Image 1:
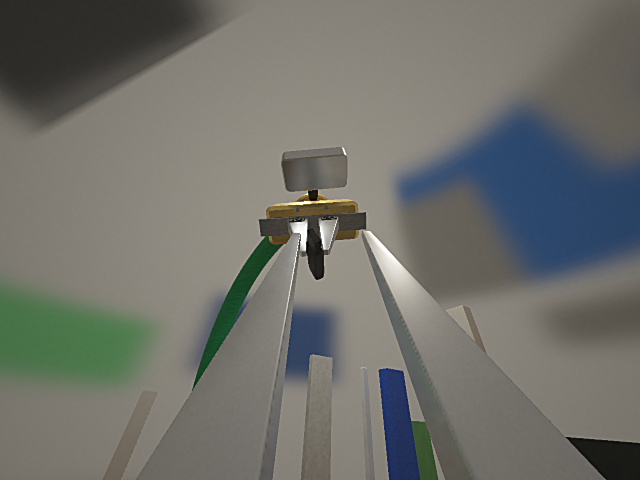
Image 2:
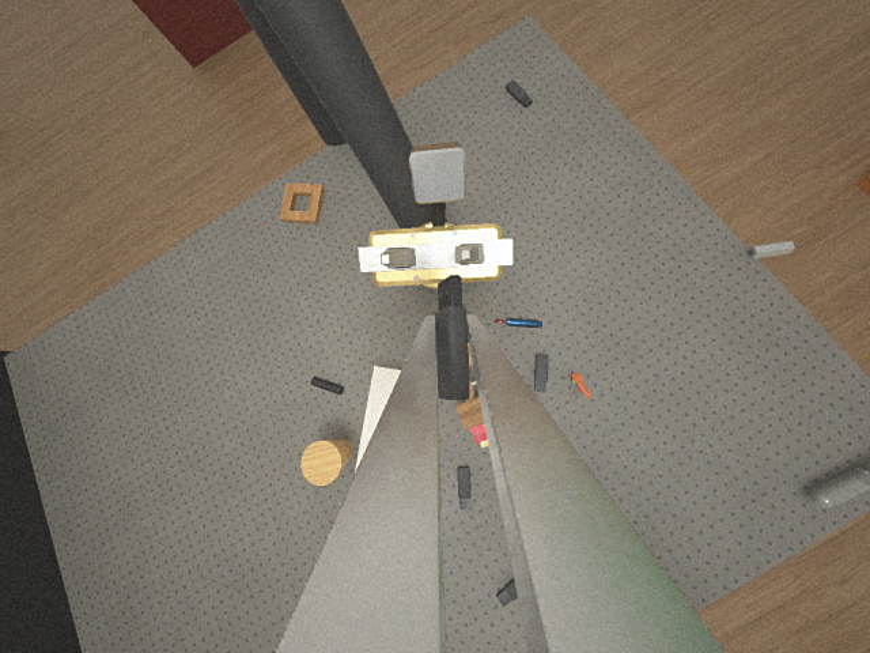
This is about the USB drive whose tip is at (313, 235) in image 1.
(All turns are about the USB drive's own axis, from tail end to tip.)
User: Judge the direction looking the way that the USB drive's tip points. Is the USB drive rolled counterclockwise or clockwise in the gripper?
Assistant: clockwise

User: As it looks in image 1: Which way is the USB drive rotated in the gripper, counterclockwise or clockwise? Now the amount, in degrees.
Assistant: counterclockwise, 23 degrees
